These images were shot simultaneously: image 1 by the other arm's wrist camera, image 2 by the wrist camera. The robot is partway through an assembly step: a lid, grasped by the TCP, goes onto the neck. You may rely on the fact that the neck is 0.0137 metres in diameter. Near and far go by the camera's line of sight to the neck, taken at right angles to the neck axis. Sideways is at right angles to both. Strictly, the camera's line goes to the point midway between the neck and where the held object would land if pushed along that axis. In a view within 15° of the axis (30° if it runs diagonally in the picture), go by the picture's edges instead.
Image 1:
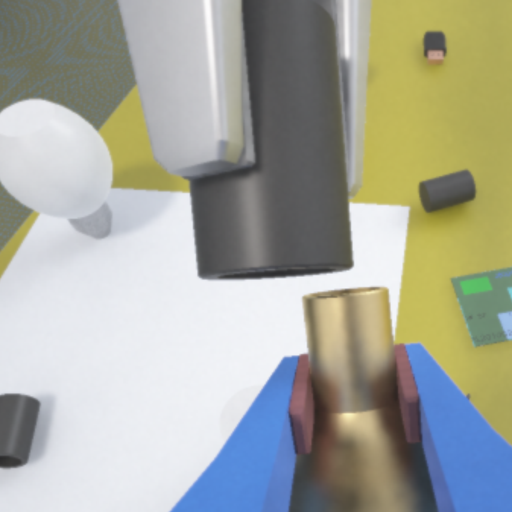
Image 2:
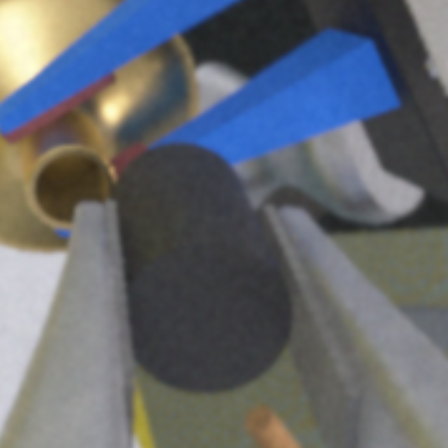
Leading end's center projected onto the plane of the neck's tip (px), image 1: (281, 304)
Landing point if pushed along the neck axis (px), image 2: (172, 193)
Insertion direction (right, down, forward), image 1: [0.10, 0.98, 0.15]
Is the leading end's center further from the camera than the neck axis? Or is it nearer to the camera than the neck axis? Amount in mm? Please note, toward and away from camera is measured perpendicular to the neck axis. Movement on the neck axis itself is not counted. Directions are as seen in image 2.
Further, 6 mm
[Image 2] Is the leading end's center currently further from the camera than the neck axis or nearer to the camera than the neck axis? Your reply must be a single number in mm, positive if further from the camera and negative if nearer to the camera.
6
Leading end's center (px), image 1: (277, 274)
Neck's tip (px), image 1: (345, 291)
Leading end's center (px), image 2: (177, 204)
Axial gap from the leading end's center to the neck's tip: 4 mm
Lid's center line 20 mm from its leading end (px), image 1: (264, 118)
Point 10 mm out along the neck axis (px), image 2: (78, 217)
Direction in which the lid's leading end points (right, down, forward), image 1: [0.08, 1.00, 0.05]
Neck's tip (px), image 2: (71, 189)
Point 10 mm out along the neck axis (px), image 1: (338, 226)
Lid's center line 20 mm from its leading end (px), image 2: (194, 273)
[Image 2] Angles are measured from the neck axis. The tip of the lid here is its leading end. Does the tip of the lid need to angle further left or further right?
Further left
